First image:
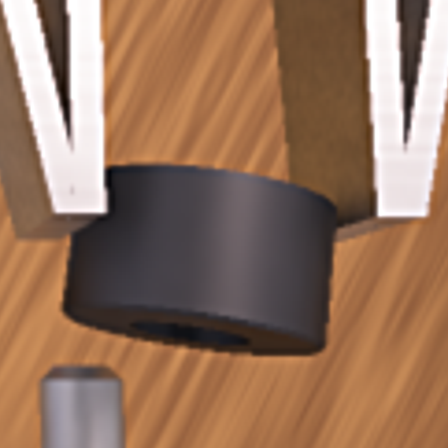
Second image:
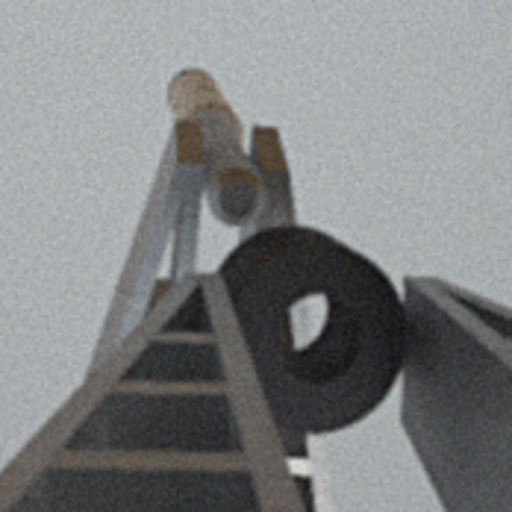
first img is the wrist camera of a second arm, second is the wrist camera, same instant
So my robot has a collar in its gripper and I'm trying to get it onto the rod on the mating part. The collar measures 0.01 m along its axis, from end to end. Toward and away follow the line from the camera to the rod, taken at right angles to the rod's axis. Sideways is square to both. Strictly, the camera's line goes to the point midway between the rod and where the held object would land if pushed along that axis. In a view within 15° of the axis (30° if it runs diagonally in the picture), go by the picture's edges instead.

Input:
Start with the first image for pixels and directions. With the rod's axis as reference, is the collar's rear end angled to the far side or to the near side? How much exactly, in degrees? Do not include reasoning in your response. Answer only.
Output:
4° to the far side

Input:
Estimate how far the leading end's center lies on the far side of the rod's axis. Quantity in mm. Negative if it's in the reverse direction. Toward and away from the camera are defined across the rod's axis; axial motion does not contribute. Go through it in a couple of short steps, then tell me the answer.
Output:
The first image: leading end at (189, 333), rod at (80, 365)
The second image: leading end at (287, 310), rod at (237, 199)
Let g be the gap along the axis, d the offset away from the first image's camera, and s the offset to the right in the first image
s ≈ 7.9 mm
In the first image it looks 2.1 mm out along the axis: 1.0 g - 0.03 d = 2.1
In the second image it looks 12.4 mm out along the axis: 0.22 g - 0.76 d + 0.62 s = 12.4
Solving: g = 1.8 mm, d = -9.3 mm
So: -9.3
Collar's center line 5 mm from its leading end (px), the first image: (197, 263)
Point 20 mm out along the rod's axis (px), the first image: (71, 112)
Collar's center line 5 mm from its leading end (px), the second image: (303, 324)
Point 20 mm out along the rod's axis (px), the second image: (258, 246)
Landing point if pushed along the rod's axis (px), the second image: (285, 305)
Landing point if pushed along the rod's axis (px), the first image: (191, 361)

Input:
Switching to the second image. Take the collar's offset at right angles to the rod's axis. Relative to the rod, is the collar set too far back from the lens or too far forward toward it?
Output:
Too far back from the lens, 12.3 mm.
